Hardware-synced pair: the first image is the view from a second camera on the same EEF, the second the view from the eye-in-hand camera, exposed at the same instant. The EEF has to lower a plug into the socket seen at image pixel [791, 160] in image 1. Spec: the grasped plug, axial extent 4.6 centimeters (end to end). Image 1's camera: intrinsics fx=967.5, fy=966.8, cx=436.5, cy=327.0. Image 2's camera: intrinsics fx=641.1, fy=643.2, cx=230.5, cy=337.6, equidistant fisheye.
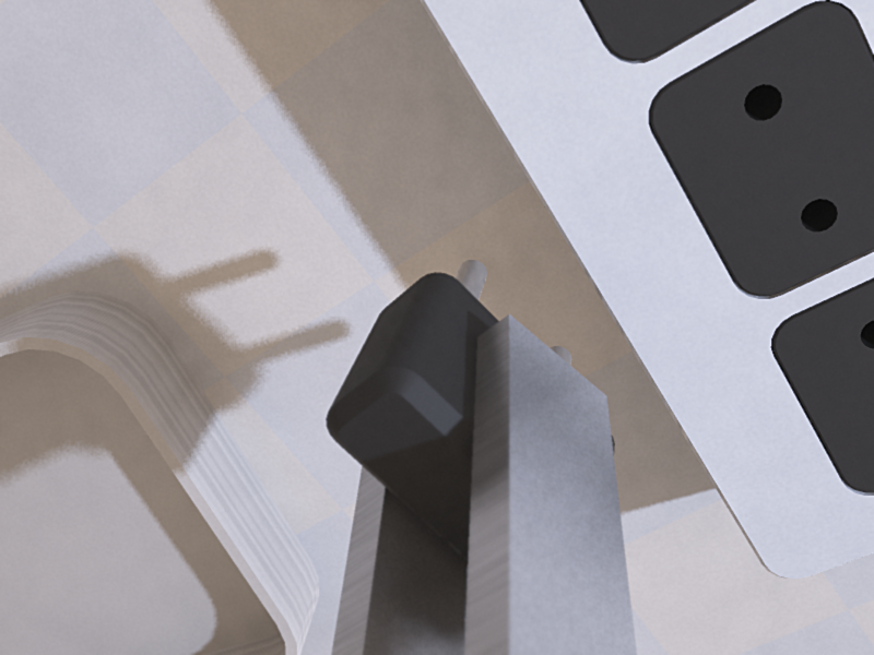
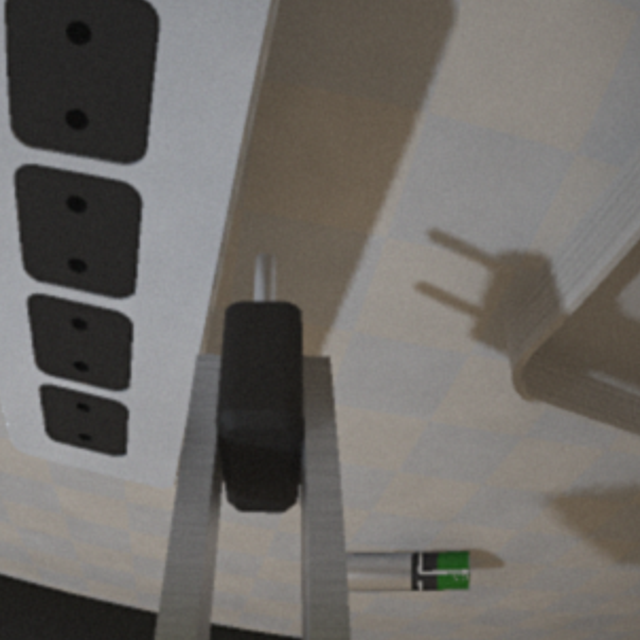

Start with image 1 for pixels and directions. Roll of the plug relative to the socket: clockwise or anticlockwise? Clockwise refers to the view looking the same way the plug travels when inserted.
Anticlockwise
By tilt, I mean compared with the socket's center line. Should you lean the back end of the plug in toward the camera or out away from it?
toward
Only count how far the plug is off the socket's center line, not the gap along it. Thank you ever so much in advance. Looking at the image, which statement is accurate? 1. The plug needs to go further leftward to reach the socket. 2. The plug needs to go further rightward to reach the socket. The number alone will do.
2
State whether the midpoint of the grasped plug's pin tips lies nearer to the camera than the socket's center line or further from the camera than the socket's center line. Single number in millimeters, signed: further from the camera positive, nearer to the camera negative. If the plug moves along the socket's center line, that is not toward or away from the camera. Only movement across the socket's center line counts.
12.3
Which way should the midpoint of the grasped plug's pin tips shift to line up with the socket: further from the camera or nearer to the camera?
Nearer
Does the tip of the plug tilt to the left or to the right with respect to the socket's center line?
Right
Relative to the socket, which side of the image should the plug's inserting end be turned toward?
Left
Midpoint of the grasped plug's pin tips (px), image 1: (516, 314)
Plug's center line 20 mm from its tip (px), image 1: (497, 384)
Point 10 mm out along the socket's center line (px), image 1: (808, 182)
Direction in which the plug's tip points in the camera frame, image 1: [0.20, -0.49, 0.85]
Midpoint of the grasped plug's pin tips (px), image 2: (266, 290)
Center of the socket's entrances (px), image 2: (77, 236)
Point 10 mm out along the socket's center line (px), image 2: (62, 265)
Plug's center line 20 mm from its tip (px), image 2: (264, 362)
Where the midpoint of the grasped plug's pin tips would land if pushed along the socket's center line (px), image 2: (268, 278)
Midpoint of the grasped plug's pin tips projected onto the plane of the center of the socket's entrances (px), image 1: (517, 304)
